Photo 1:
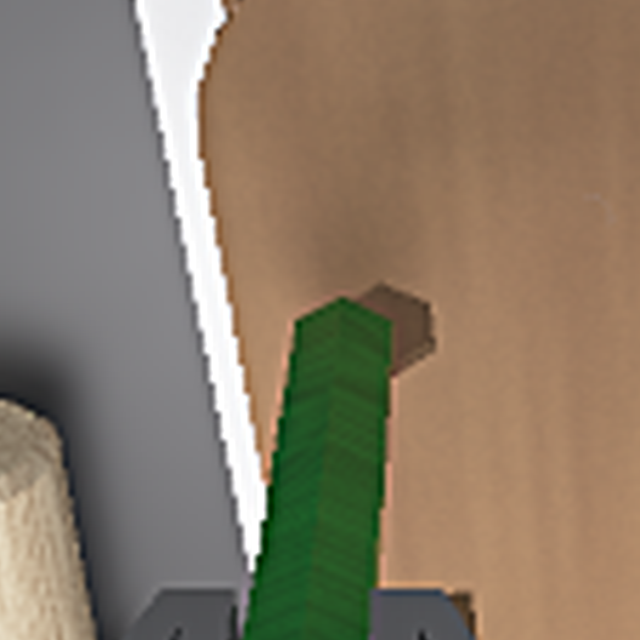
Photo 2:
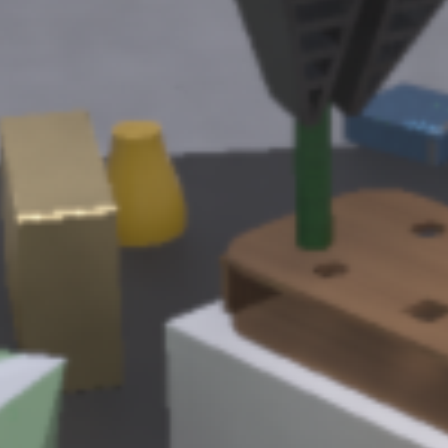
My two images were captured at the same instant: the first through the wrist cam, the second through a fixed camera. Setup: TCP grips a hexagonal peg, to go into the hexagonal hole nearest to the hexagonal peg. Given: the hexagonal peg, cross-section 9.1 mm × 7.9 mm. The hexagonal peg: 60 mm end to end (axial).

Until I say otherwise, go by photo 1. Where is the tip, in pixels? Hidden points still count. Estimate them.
(344, 345)

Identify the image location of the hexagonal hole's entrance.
(386, 331)

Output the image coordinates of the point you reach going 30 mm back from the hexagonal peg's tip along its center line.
(318, 572)

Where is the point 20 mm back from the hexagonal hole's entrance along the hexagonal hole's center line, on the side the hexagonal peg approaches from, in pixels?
(375, 462)

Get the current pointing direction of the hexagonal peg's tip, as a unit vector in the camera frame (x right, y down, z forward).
[0.02, -0.56, 0.83]

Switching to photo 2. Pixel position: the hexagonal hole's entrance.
(331, 269)

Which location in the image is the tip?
(314, 244)

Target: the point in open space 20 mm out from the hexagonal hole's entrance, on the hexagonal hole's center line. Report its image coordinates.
(329, 193)

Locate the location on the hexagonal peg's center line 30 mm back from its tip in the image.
(312, 128)

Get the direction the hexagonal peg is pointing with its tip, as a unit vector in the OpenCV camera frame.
[0.01, 0.98, 0.19]

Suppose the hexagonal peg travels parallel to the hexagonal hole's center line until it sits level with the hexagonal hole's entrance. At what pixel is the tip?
(315, 270)

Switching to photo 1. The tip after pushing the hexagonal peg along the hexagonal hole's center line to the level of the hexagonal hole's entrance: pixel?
(349, 306)

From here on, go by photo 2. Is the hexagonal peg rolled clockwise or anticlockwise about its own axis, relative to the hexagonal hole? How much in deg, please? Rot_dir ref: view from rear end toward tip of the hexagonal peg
clockwise, 6°

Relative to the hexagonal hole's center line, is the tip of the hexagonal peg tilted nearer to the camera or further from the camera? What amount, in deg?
0°

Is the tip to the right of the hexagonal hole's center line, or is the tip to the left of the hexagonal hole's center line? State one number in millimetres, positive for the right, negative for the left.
-4.0

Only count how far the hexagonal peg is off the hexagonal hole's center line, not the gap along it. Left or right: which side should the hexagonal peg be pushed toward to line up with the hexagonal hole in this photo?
right

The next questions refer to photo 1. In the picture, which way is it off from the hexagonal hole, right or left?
left

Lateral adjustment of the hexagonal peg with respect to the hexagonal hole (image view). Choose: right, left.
Right

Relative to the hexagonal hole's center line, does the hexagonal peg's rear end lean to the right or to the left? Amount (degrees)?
0°
